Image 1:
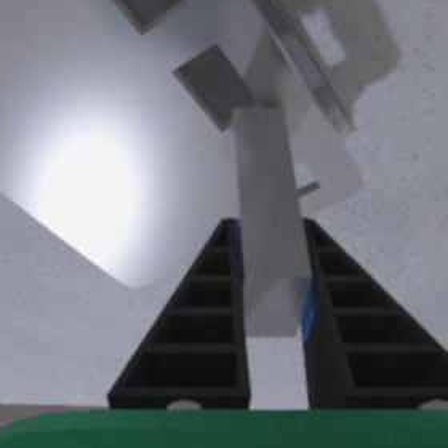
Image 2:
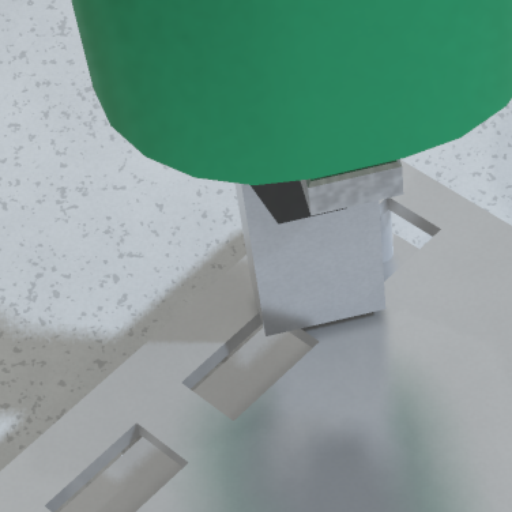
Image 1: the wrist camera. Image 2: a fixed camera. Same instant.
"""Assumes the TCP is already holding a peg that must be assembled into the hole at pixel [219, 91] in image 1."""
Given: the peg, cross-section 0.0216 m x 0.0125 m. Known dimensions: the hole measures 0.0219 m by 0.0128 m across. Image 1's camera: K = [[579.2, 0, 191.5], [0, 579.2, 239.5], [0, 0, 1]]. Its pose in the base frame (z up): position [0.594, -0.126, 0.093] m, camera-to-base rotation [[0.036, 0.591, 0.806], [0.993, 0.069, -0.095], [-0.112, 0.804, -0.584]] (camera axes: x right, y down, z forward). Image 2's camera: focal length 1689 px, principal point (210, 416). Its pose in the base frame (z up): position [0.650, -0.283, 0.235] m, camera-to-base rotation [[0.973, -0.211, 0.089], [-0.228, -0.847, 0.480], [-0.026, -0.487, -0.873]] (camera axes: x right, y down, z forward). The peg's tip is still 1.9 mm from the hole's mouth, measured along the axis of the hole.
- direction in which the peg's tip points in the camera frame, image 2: [0.12, 0.56, 0.82]
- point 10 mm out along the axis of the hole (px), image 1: (220, 117)
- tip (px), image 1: (254, 142)

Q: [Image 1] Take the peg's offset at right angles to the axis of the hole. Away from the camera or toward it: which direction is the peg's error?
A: Away from the camera.
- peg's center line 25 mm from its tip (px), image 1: (262, 213)
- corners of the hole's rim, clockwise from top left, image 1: (170, 71), (216, 43), (264, 109), (221, 132)
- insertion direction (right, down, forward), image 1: [0.00, -0.76, 0.65]

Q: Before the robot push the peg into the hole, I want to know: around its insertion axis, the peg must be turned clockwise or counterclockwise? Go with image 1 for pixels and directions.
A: Counterclockwise

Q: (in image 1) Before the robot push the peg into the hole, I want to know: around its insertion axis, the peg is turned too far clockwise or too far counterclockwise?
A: Too far clockwise
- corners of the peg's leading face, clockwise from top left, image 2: (251, 283), (368, 256), (385, 308), (265, 336)
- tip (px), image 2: (317, 295)
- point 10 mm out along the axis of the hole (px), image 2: (244, 327)
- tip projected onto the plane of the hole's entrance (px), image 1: (253, 137)
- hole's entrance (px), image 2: (250, 362)

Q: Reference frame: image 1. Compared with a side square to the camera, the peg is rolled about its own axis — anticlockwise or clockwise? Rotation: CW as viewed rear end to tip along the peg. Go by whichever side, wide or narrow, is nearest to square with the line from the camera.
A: clockwise
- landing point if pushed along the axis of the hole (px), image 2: (318, 302)

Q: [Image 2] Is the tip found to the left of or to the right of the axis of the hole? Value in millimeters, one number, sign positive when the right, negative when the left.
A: +13

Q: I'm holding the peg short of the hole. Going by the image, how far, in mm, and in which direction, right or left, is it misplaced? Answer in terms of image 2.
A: 13 mm, right
